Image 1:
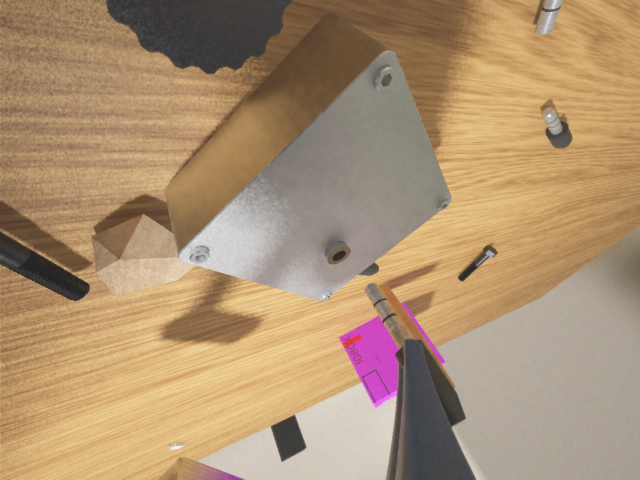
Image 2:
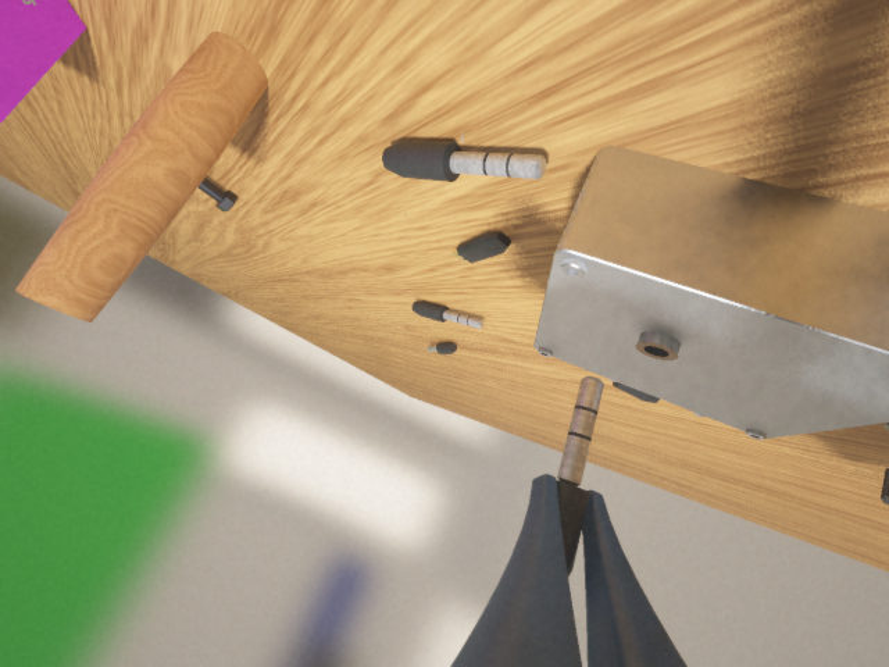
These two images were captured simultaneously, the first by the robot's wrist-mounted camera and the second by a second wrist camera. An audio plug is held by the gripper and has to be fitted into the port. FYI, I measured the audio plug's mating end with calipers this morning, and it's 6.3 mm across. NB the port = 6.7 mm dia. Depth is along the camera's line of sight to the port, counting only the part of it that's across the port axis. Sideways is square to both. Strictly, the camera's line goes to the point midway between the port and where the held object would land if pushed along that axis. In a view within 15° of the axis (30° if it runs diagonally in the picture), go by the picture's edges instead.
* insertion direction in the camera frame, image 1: [-0.43, -0.71, 0.56]
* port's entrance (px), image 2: [656, 351]
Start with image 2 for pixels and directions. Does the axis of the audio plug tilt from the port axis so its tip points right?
no
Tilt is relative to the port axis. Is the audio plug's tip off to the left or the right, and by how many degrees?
The left, 6°
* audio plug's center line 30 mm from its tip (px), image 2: [567, 484]
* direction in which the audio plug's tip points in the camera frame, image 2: [0.32, -0.91, 0.26]
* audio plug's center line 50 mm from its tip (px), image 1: [442, 403]
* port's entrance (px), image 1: [339, 255]
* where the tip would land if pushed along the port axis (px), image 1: [354, 262]
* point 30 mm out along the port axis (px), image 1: [376, 315]
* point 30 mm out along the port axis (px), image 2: [622, 450]
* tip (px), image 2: [593, 379]
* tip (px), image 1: [369, 286]
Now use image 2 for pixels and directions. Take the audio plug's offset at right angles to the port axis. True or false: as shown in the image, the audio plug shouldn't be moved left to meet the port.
True
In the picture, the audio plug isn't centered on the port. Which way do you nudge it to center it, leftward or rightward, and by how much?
Rightward, 13.1 mm
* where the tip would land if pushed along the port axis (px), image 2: [609, 335]
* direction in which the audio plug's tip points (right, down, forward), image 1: [-0.37, -0.67, 0.64]
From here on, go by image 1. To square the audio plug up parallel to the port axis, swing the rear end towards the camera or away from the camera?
away
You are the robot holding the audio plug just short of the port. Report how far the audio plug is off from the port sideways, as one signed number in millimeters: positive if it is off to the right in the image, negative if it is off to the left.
+4.1 mm
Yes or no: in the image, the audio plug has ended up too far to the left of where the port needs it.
No
